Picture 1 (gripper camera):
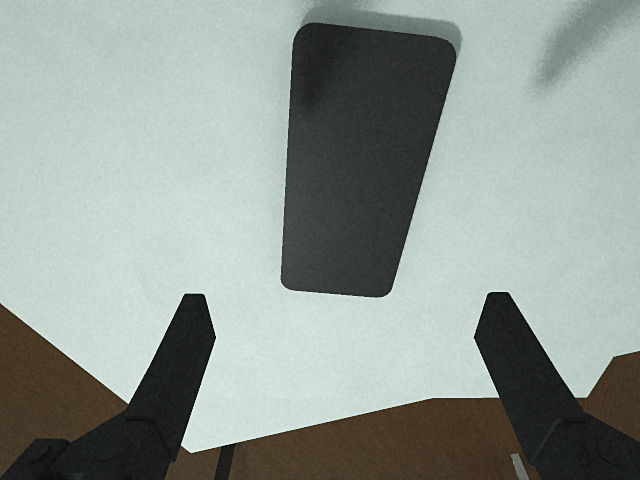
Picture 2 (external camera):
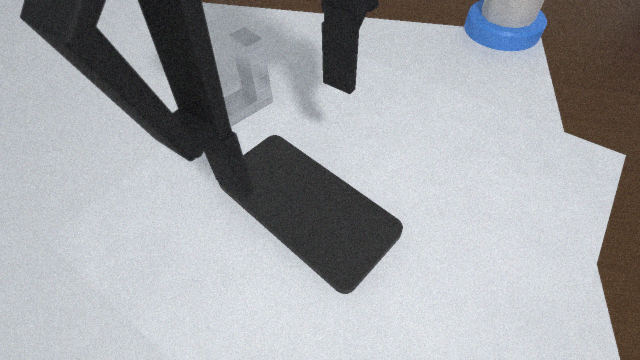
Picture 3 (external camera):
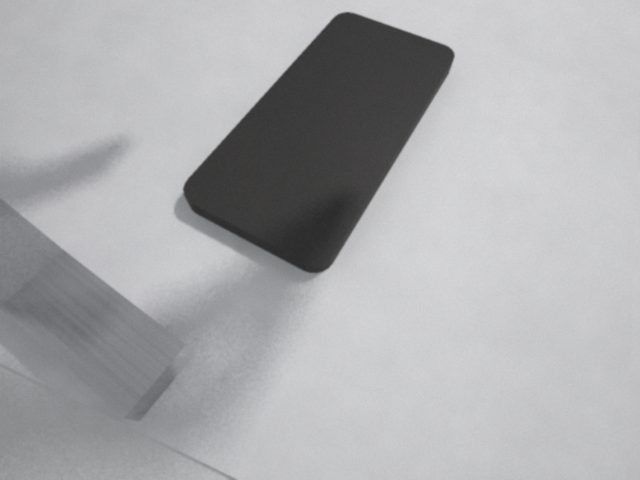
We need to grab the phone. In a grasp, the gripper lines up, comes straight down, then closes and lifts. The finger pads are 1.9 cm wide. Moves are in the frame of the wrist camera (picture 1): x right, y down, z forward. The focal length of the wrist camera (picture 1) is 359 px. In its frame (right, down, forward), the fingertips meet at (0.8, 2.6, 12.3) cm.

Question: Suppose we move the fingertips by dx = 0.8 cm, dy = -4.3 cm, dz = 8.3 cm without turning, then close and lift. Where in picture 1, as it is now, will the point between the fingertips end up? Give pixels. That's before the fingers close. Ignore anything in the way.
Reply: (348, 210)

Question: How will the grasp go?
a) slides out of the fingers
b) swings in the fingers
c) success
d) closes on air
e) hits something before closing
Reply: c

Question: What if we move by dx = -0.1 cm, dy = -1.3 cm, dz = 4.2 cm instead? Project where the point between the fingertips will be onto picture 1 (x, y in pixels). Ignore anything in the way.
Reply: (336, 268)

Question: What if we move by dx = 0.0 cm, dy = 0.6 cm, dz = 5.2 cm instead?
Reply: (336, 306)
